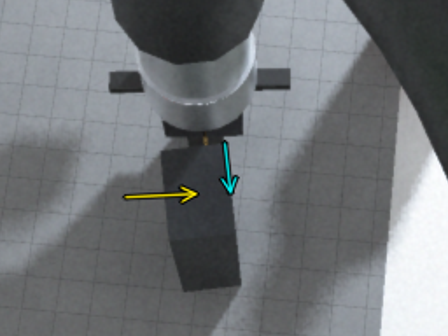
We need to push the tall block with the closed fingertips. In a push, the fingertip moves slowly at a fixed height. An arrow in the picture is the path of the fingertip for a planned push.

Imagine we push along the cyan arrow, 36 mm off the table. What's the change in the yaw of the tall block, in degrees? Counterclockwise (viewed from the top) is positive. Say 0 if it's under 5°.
-6
